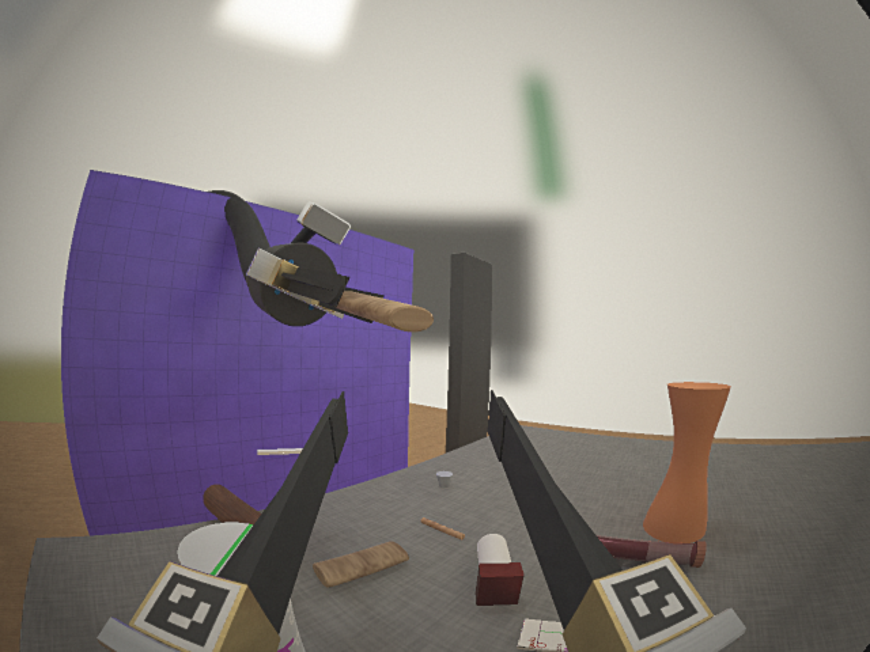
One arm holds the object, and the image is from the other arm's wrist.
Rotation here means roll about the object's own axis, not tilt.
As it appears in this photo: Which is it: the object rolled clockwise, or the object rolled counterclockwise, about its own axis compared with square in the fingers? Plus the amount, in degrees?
18 degrees counterclockwise
